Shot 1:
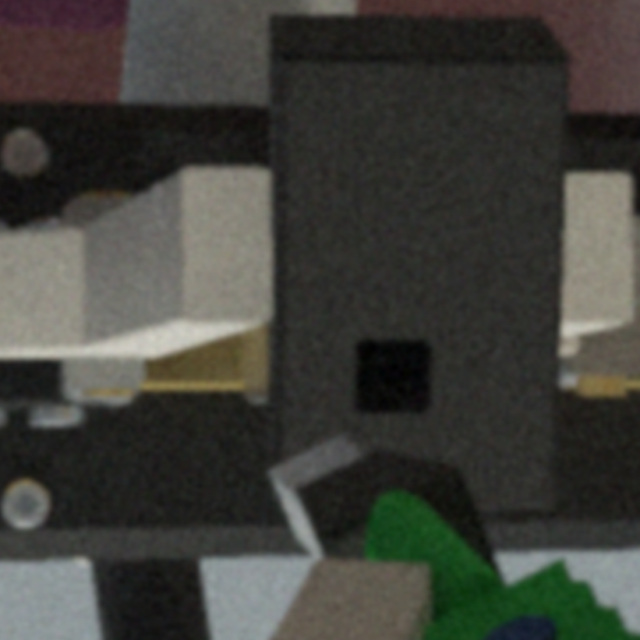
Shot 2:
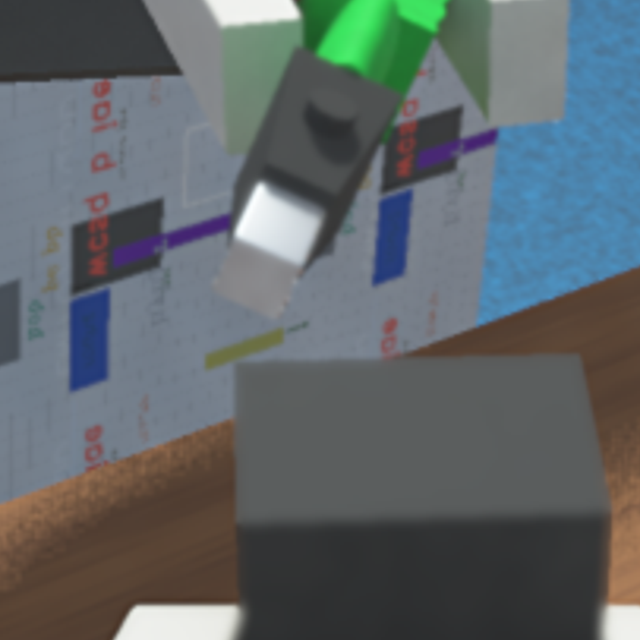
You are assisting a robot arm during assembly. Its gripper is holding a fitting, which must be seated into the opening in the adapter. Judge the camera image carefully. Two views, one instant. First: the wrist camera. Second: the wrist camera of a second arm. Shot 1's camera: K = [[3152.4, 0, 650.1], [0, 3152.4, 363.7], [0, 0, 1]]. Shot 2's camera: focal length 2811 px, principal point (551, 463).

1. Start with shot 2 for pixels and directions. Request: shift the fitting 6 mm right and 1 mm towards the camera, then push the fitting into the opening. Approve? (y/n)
No. Swing the fitting's rear end 14° left, pivoting on its tip. Turn it 22° clockwise, as seen from its rear end. Then make that move, and guide it straight in.

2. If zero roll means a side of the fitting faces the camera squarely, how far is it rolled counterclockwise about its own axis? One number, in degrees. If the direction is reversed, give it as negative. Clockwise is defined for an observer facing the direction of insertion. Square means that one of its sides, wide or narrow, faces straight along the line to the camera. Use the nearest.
1

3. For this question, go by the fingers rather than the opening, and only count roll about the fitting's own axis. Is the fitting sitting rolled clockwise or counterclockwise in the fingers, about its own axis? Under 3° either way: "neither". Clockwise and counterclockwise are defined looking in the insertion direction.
counterclockwise
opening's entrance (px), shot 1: (393, 376)
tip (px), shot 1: (320, 486)
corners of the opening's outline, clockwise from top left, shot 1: (355, 340), (431, 340), (430, 413), (354, 413)
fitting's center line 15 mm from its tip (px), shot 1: (401, 572)
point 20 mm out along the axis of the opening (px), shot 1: (418, 468)
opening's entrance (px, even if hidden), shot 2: (374, 497)
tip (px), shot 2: (256, 278)
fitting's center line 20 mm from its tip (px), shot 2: (318, 138)
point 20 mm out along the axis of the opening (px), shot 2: (359, 318)
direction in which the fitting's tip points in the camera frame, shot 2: [-0.14, 0.55, -0.82]
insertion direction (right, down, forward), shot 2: [0.10, 0.55, -0.83]
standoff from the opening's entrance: 28 mm
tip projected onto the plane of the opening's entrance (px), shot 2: (263, 522)
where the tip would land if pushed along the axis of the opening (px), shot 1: (297, 355)
